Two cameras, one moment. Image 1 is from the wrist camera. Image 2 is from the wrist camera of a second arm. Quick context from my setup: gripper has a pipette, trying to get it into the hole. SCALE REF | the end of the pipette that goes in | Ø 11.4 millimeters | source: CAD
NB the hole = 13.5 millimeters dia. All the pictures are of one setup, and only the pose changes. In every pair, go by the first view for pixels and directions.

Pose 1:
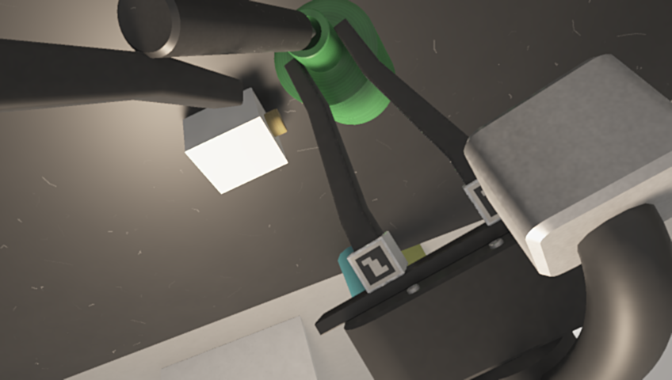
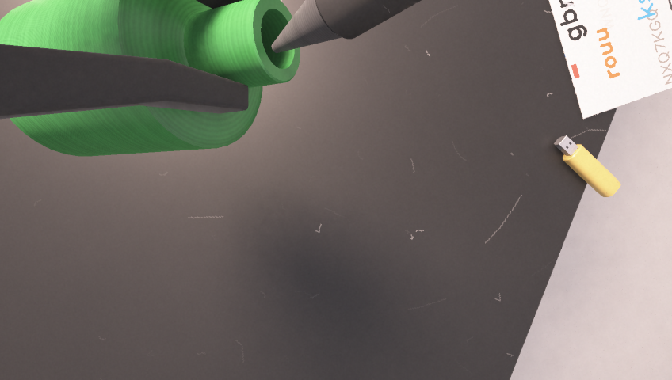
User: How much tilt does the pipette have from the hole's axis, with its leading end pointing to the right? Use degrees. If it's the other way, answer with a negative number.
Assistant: 0

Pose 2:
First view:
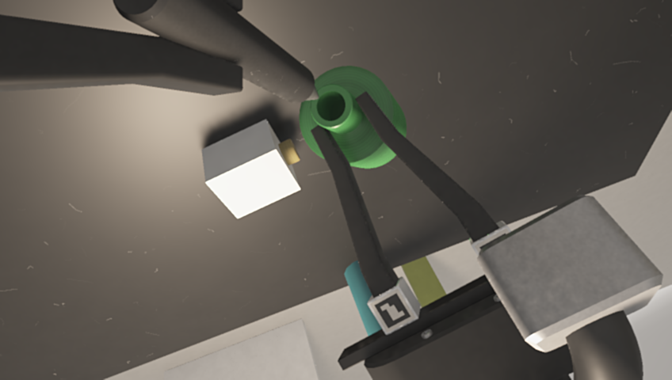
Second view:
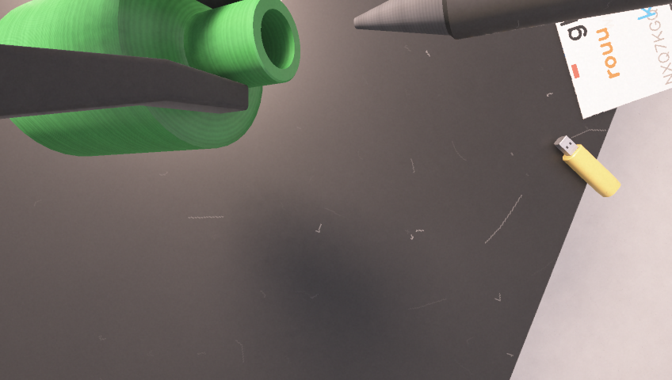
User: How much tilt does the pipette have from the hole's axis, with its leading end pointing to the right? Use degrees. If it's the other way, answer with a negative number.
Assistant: 0
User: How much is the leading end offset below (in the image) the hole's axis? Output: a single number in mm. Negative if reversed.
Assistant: 0.0

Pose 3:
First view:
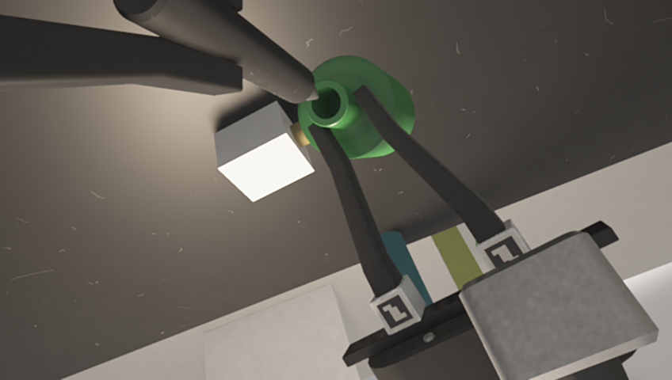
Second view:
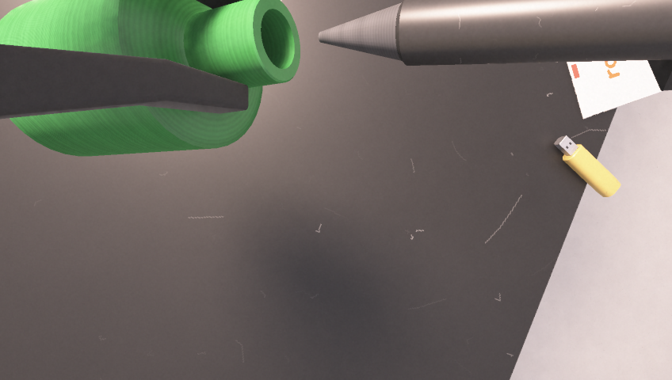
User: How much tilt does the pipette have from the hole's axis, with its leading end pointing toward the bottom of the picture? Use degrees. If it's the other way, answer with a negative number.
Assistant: 6
